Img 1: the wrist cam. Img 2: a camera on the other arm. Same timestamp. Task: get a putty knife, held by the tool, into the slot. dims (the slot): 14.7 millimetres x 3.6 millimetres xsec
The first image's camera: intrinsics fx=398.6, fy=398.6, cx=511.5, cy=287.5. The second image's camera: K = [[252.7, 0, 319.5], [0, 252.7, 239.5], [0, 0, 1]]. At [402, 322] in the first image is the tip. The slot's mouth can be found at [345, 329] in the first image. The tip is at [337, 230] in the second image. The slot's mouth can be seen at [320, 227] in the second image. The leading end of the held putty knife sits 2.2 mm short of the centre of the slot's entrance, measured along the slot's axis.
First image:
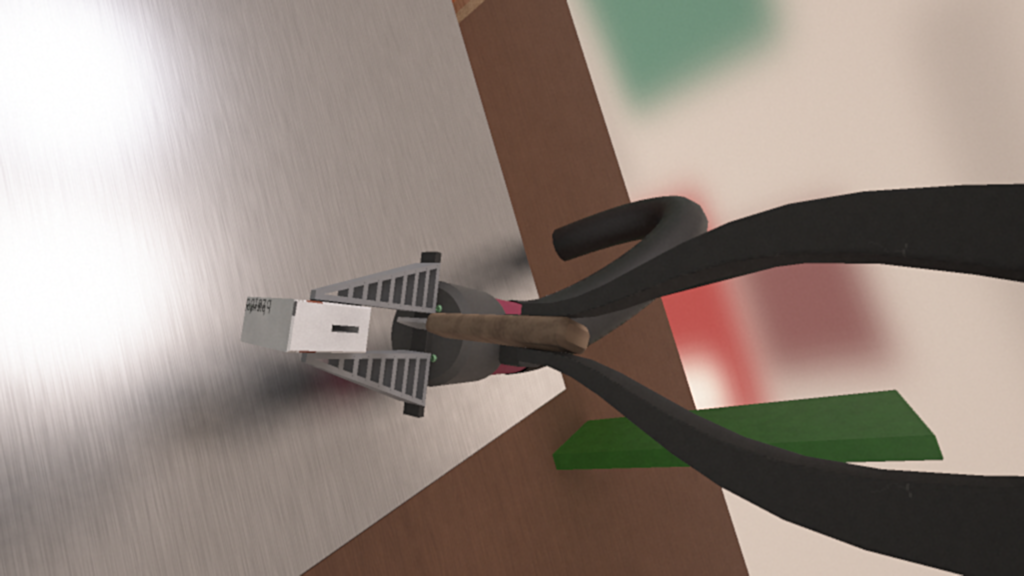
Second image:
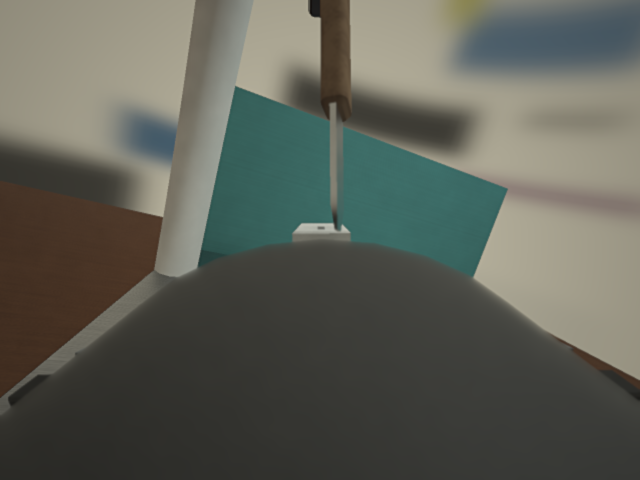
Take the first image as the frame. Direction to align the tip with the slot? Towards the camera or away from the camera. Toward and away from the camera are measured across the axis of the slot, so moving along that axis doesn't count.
towards

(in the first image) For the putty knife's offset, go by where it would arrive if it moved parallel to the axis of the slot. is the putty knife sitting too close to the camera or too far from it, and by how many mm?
too far from the camera, 32.2 mm

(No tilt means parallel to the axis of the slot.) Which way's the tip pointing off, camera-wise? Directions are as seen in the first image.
Away from the camera.

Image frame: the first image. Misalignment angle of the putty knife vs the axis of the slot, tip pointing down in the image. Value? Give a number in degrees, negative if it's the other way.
0

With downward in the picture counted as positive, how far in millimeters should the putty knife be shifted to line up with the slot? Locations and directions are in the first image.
+6.7 mm

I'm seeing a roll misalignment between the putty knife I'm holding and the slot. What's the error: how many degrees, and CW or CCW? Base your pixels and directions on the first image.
15° CW

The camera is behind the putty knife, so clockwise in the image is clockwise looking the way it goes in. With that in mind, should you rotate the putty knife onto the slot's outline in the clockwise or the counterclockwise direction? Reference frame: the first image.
Rotate it in the counterclockwise direction.

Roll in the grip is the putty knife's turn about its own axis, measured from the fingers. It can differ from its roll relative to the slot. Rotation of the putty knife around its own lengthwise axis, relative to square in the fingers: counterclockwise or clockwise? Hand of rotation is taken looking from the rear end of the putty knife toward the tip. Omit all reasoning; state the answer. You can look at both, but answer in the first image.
clockwise
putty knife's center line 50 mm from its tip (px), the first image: [446, 326]
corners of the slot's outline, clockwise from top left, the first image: [332, 324], [359, 326], [358, 333], [331, 331]
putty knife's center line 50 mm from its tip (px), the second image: [336, 91]
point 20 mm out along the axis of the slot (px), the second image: [320, 184]
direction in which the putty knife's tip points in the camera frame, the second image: [0.00, 1.00, -0.08]
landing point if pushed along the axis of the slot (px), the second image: [337, 237]
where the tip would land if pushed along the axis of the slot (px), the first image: [399, 322]
